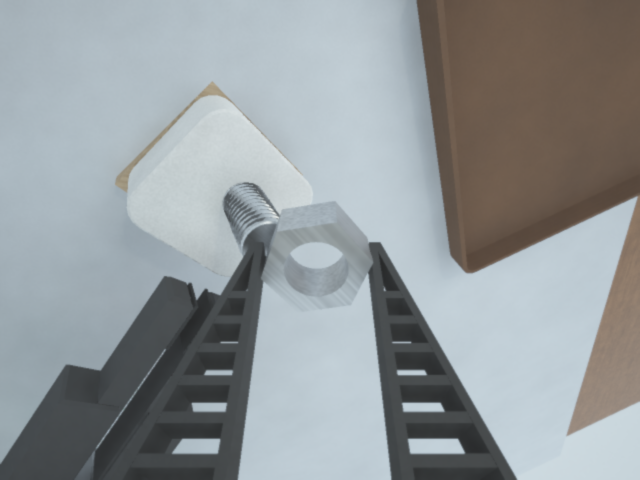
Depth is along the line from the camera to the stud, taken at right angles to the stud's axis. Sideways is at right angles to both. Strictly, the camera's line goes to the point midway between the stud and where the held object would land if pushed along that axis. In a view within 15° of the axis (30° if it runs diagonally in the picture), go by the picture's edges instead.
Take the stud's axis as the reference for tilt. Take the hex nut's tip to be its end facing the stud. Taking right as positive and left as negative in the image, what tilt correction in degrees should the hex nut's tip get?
-19°
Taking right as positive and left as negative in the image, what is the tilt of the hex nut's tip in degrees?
19°
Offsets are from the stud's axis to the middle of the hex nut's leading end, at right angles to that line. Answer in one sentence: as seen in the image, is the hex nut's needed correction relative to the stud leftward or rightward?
Its needed correction is leftward.
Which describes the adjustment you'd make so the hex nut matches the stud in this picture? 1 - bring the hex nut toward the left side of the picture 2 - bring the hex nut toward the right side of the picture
1
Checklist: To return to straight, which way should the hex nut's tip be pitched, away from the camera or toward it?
The tip should be pitched 14° toward the camera.
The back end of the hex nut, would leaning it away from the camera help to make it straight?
Yes
